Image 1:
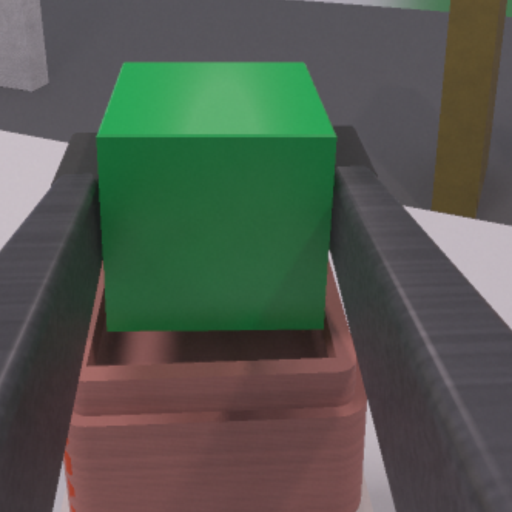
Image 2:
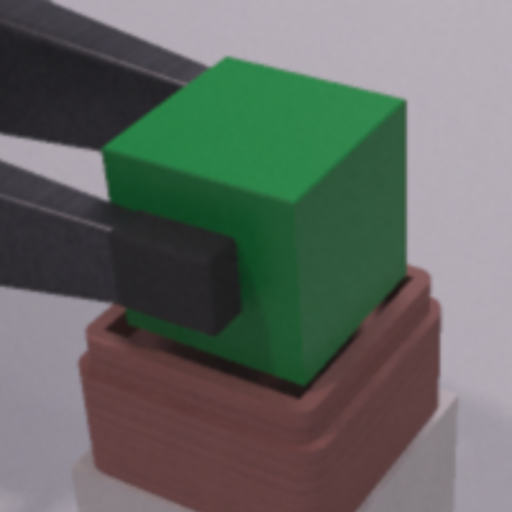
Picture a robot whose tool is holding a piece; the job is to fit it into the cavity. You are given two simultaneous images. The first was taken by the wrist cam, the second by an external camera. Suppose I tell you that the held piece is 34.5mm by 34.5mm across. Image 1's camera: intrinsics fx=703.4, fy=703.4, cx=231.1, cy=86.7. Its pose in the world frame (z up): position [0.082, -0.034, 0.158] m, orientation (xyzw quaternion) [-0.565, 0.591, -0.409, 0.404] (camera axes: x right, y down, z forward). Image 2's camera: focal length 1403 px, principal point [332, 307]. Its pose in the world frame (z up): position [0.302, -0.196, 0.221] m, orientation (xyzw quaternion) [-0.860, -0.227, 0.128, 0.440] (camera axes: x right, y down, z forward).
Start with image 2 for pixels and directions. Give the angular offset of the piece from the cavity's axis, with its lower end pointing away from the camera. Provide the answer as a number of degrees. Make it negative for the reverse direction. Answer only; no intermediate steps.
1

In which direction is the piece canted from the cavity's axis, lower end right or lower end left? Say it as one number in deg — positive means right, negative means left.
1

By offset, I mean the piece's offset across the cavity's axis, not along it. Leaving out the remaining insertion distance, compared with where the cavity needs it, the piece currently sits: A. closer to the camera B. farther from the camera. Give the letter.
A

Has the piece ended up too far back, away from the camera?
No

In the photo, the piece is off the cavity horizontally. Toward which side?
The right side
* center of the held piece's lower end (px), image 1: [214, 269]
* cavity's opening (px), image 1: [211, 286]
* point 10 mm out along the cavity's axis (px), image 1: [209, 238]
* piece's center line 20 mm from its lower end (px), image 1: [215, 170]
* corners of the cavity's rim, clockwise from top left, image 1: [116, 232], [304, 226], [336, 357], [85, 366]
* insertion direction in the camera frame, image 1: [0.02, 0.94, 0.34]
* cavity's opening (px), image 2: [261, 302]
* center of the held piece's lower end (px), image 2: [270, 299]
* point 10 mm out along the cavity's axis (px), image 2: [258, 254]
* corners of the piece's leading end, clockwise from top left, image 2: [128, 325], [241, 223], [407, 273], [305, 387]
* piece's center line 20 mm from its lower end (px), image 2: [262, 199]
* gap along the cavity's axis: 2 mm
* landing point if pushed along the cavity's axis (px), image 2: [271, 308]
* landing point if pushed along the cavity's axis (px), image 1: [214, 278]

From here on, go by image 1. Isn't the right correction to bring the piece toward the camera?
Yes

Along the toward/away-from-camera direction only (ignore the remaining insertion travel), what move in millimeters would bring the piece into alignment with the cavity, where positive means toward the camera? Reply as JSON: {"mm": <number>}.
{"mm": 2}
